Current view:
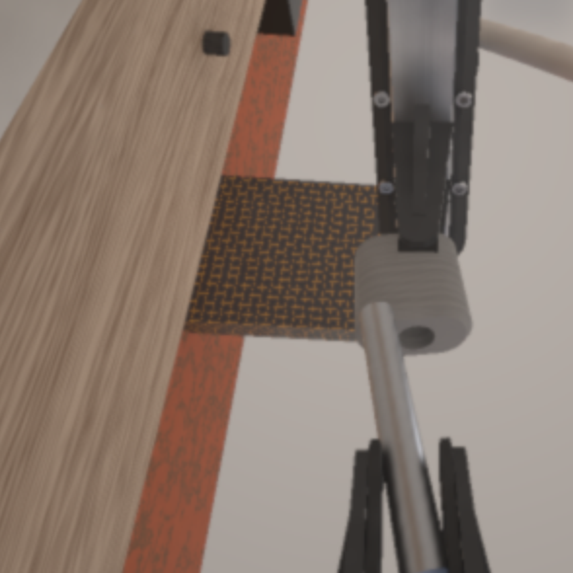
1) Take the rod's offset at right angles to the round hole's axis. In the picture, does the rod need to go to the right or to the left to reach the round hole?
It needs to go to the right.
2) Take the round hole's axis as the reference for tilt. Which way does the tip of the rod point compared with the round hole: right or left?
Left
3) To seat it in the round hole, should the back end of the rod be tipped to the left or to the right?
left
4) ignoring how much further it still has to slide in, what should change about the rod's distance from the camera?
make it farther
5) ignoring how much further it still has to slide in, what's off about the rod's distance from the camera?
it's too close
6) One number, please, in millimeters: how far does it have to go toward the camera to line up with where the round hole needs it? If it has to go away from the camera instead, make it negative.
-10 mm
